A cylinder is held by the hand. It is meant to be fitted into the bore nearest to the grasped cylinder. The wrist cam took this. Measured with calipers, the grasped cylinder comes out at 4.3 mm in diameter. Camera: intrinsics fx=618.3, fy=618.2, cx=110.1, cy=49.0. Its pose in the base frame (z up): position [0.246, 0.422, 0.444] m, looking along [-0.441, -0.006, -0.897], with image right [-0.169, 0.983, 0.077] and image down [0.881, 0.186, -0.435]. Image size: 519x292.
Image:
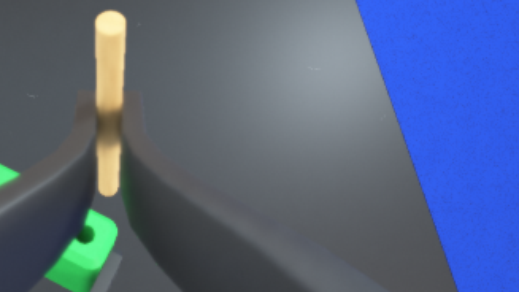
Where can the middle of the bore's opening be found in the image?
[84, 233]
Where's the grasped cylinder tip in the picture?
[108, 186]
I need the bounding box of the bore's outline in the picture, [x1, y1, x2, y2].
[74, 224, 95, 244]
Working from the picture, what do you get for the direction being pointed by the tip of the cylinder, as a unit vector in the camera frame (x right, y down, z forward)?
[-0.01, 0.58, 0.81]
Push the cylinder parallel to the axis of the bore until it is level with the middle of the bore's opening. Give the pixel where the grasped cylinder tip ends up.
[94, 238]
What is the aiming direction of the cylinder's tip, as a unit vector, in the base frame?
[0.15, 0.09, -0.98]
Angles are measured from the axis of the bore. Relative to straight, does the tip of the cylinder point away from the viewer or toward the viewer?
away
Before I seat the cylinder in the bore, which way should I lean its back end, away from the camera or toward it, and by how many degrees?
Away from the camera, by 8 degrees.
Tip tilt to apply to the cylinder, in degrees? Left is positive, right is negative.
+6°
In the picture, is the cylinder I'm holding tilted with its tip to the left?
No
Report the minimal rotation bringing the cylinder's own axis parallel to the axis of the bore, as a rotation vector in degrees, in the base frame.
[-6, -8, -2]
